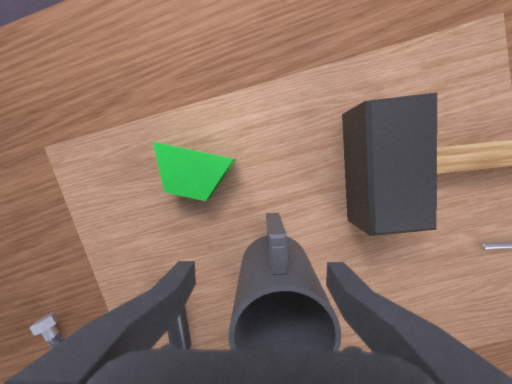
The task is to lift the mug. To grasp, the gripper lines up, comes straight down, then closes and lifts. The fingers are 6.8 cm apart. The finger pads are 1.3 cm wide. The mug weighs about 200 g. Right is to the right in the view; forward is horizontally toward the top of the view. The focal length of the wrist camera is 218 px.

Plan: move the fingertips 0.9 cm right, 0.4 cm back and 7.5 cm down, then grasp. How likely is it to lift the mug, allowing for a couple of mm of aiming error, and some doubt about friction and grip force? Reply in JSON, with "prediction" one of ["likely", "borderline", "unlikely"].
{"prediction": "likely"}

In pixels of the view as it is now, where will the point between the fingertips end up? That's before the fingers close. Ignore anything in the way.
(271, 233)
